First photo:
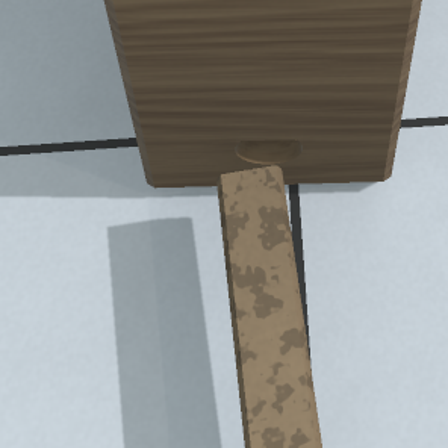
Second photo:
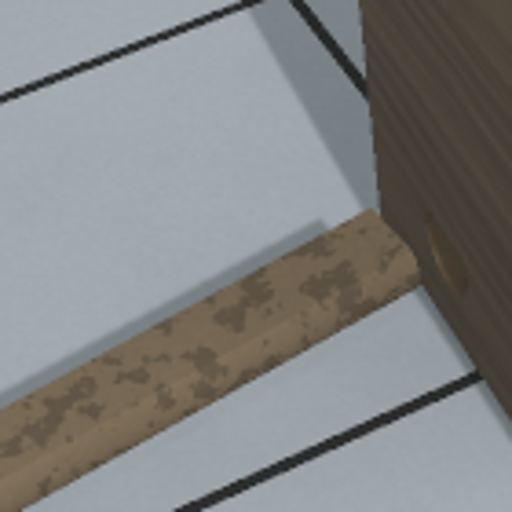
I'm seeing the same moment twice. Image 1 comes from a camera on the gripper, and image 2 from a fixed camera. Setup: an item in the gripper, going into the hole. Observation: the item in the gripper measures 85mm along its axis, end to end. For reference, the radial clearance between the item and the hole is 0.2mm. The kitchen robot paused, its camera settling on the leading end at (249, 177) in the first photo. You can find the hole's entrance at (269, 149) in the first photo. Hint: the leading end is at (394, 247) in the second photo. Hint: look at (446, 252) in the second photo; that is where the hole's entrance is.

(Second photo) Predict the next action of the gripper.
Tilt the item's rear end 7° toward the top of the picture and 3° to the far side, pivoting on its leading end. Roll it 3° clockwise, as seen from its rear end. Move the item 2.1 mm toward the bottom of the picture and 1.2 mm to the near side. Then slide it straight in.
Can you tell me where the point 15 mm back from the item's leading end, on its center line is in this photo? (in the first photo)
(265, 304)
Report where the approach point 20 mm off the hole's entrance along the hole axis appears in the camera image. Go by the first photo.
(269, 316)
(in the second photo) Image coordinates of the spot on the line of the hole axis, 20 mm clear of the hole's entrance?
(228, 339)
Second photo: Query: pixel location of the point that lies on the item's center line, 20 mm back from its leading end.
(190, 360)
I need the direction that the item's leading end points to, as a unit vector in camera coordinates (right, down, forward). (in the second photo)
[0.82, -0.45, 0.36]
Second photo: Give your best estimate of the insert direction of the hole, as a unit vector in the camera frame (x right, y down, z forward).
[0.89, -0.35, 0.31]
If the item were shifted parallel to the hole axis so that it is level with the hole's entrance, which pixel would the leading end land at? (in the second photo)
(434, 231)
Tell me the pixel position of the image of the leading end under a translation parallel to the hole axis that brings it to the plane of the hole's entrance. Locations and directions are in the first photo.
(249, 148)
